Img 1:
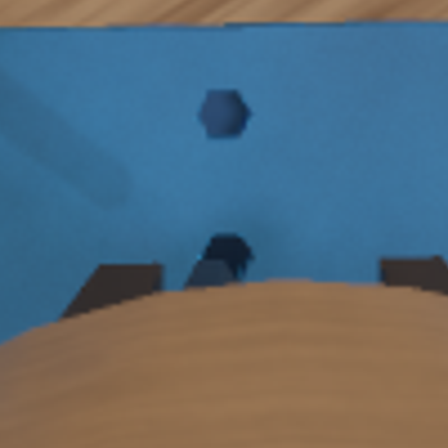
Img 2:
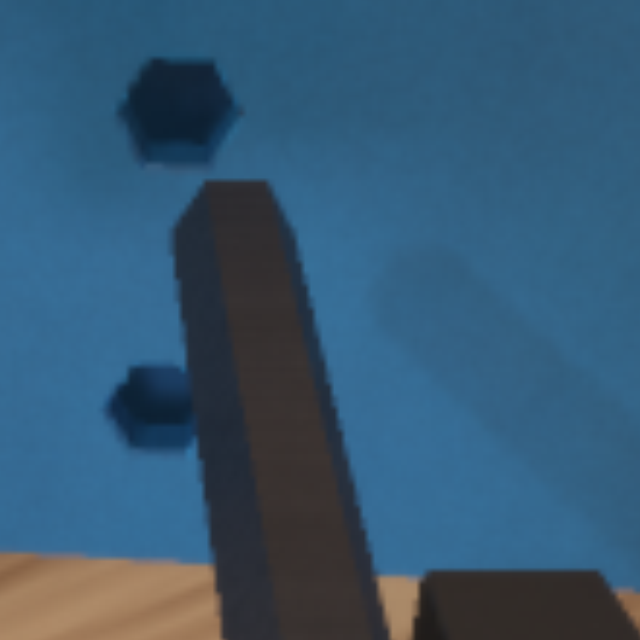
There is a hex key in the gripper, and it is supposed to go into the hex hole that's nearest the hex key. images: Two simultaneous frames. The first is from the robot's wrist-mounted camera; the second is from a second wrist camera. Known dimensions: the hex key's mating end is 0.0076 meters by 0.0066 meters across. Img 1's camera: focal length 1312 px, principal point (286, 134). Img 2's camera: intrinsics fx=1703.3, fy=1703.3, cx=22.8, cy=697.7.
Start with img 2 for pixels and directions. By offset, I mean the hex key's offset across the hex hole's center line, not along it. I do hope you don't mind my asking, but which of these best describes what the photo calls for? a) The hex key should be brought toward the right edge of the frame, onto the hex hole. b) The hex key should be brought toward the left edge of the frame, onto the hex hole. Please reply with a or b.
b

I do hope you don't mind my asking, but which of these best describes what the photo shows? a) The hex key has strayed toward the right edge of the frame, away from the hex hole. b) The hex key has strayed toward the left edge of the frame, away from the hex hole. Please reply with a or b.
a

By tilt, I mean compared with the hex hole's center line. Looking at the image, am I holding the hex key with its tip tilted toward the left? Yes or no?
Yes

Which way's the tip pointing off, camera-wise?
Toward the camera.
